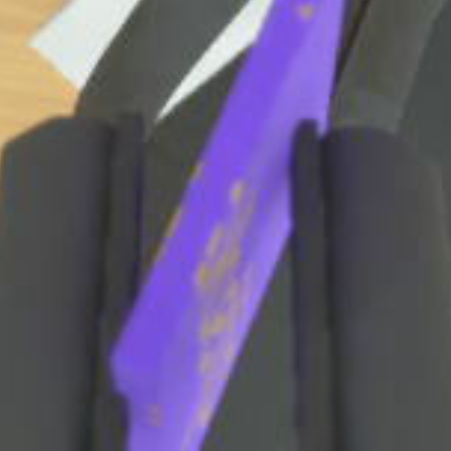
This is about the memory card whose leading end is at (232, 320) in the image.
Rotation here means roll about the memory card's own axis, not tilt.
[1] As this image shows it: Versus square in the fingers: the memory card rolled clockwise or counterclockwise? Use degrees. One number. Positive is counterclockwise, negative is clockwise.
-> -22
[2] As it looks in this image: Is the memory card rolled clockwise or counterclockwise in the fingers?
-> clockwise
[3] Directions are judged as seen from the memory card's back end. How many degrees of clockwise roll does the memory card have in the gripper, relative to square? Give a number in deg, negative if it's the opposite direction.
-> +22
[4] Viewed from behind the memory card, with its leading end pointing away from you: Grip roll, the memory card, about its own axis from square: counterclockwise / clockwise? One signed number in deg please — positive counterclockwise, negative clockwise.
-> -22
